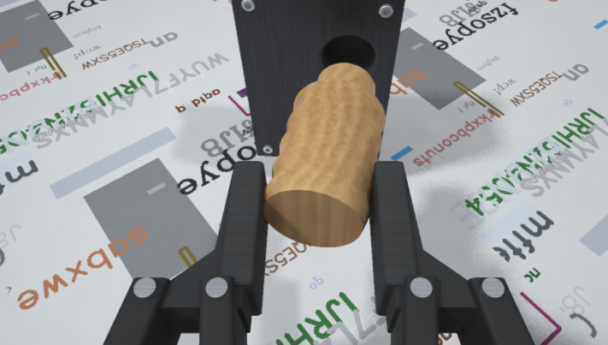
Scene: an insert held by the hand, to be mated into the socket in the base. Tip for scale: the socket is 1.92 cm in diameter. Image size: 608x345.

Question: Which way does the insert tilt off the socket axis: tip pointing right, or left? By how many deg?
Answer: 7 degrees right
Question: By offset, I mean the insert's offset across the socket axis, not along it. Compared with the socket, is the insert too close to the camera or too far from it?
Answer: Too close
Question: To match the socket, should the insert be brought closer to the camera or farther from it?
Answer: Farther
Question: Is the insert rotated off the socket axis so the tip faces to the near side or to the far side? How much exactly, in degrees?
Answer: 0 degrees
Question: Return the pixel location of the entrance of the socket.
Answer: (348, 60)
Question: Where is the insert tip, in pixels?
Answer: (346, 86)
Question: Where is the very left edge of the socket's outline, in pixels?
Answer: (321, 58)
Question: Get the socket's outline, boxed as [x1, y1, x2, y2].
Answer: [321, 36, 375, 81]
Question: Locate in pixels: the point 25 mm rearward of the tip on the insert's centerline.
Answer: (331, 144)
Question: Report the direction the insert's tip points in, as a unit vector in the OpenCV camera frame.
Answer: [0.20, -0.81, 0.56]
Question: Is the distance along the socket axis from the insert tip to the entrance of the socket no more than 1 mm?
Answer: No
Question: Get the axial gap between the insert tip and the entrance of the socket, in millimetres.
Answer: 20.5
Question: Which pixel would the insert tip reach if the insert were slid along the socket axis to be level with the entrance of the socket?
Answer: (349, 45)
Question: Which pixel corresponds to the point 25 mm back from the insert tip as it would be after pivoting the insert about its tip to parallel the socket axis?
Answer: (342, 145)
